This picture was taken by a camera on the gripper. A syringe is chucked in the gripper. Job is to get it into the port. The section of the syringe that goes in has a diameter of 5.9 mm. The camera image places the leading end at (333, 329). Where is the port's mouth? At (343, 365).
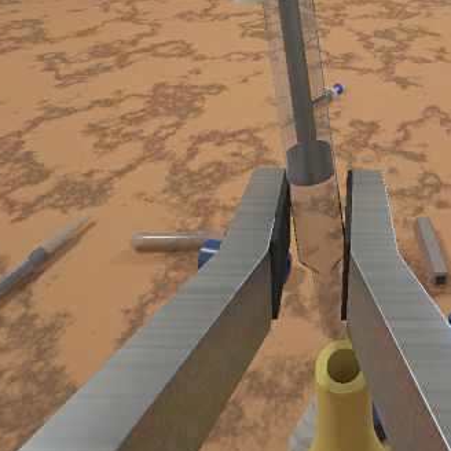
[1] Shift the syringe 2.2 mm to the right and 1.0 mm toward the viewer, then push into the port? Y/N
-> No. Tilt the syringe's back end 6.2° to the right and 11.7° toward the viewer, pivoting on its leading end. Then make that move, and guide it straight in.
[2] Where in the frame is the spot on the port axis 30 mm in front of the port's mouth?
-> (341, 257)
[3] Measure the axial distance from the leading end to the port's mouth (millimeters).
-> 9.4
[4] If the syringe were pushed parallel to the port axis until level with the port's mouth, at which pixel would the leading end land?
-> (334, 361)
